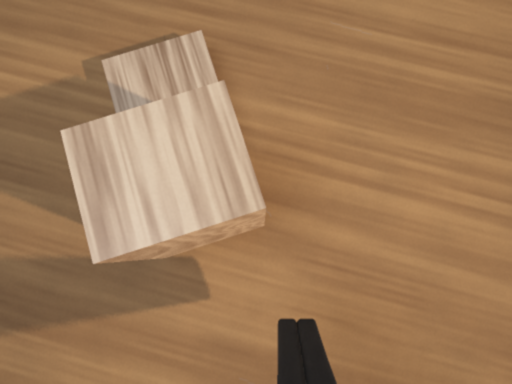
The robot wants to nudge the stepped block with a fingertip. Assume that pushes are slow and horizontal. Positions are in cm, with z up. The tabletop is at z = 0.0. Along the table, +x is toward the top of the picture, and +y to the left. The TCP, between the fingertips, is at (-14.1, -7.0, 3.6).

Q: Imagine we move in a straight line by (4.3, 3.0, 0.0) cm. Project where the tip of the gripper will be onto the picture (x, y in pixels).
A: (198, 192)

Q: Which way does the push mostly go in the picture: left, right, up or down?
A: up

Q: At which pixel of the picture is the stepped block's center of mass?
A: (183, 166)

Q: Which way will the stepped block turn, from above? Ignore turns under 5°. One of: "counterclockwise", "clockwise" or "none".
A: none
